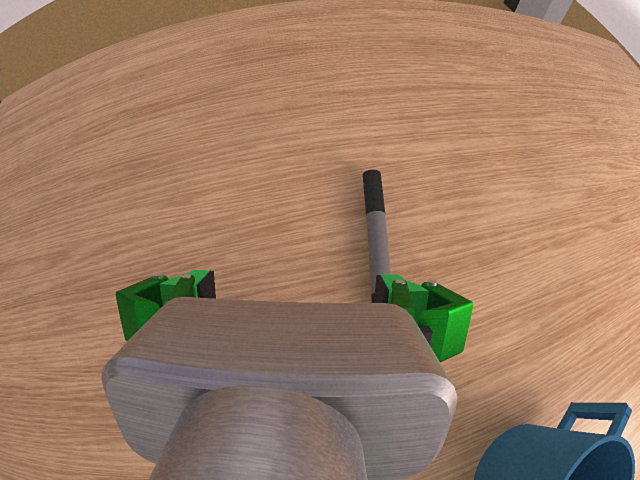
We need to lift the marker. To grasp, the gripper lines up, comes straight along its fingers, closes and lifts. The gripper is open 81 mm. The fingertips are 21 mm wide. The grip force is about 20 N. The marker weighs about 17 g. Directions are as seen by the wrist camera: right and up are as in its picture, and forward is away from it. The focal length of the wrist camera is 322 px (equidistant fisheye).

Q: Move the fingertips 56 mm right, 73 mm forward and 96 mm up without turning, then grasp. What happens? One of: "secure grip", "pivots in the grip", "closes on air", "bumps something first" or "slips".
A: closes on air

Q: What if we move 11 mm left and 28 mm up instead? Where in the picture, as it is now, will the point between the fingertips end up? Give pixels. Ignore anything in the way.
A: (272, 236)

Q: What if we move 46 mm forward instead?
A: (299, 281)
